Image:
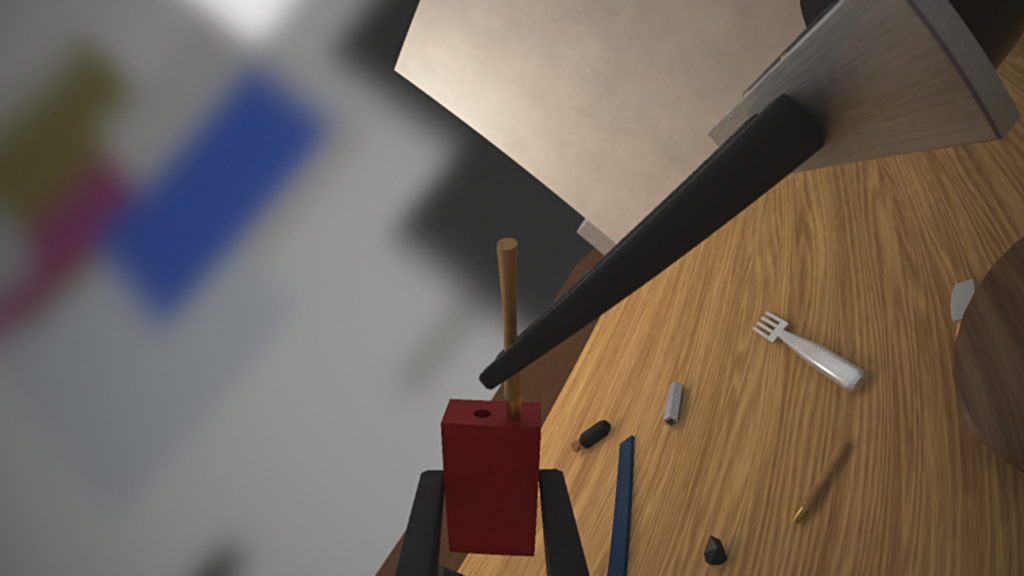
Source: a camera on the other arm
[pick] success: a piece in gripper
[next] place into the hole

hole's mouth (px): (482, 413)
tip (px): (513, 416)
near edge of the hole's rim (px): (482, 418)
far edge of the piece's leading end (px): (513, 412)
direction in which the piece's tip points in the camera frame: [0.03, 0.92, 0.40]
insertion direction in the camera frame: [-0.01, 0.97, 0.22]
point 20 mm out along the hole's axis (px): (481, 345)
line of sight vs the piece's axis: 51 degrees
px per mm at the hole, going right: 3.7
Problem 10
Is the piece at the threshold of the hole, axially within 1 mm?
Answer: yes
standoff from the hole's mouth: 0.5 mm
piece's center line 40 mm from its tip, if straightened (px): (516, 269)
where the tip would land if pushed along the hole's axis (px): (513, 418)
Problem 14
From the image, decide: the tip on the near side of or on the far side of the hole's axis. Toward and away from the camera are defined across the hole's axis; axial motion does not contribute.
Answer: near side
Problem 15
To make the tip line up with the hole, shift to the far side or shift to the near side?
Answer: far side
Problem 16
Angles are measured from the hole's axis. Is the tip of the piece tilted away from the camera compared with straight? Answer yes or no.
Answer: yes
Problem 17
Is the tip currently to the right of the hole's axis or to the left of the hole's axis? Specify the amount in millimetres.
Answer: right, 8.4 mm
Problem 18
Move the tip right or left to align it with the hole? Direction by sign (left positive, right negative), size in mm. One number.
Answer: 8.4
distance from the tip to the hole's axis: 8.8 mm
